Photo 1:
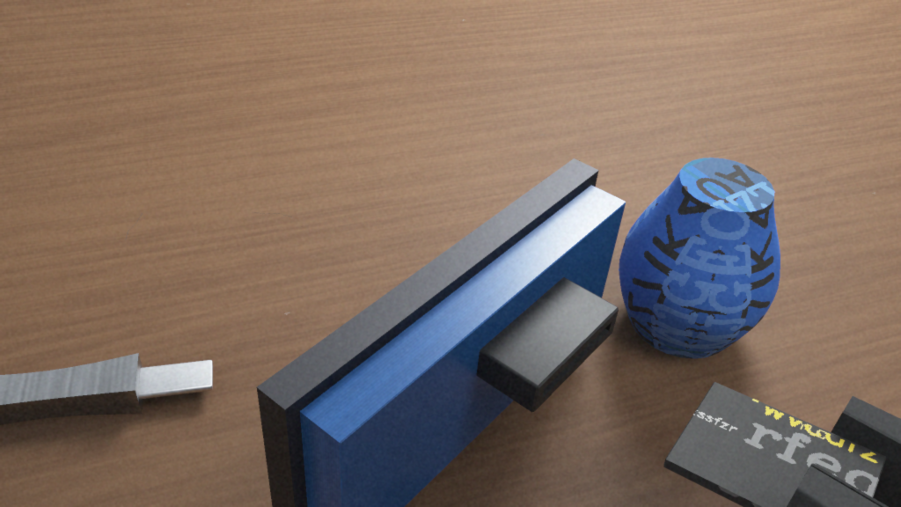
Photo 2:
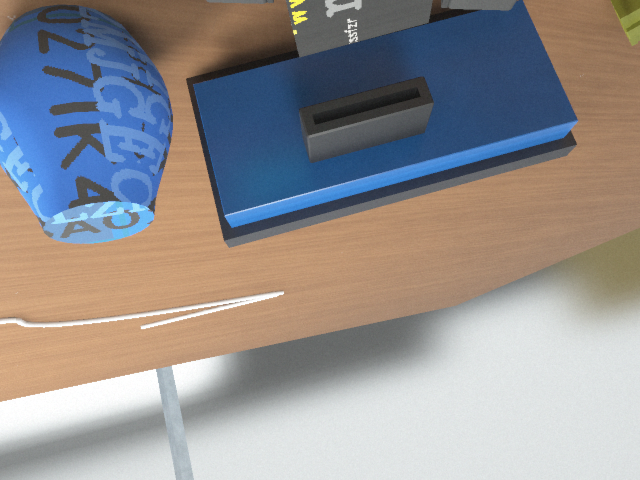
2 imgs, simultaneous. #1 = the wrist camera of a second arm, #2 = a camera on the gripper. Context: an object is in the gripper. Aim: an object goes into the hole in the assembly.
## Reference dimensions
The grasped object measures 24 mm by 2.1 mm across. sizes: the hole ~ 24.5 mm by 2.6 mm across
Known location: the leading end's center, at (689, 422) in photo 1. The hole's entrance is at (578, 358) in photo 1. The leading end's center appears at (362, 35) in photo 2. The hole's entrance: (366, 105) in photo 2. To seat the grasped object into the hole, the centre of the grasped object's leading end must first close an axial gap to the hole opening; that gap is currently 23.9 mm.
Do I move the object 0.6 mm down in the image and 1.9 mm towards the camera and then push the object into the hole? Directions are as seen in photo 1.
Not yet. Swing the object's rear end 6° down in the image, pivoting on its leading end. Roll it 2° counterclockwise, as seen from its rear end. Then make that move, and guide it straight in.

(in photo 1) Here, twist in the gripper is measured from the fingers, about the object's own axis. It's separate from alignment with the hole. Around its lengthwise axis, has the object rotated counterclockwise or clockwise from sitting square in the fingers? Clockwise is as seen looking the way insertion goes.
Counterclockwise
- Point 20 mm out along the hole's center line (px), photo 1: (667, 412)
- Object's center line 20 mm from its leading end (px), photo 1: (797, 472)
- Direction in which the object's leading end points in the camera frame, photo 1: [-0.82, -0.35, 0.46]
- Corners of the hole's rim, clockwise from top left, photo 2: (311, 114), (417, 86), (420, 96), (315, 124)
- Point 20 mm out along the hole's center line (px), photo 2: (371, 51)
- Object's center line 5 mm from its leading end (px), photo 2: (362, 19)
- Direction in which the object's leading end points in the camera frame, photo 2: [0.09, 0.18, 0.98]
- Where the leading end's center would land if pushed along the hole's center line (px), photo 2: (357, 104)
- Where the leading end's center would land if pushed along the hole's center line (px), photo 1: (582, 357)

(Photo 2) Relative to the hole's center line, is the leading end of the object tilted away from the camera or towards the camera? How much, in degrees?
Away, 6°

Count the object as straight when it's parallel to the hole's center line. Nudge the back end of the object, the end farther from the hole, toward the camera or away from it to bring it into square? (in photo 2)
Away from it
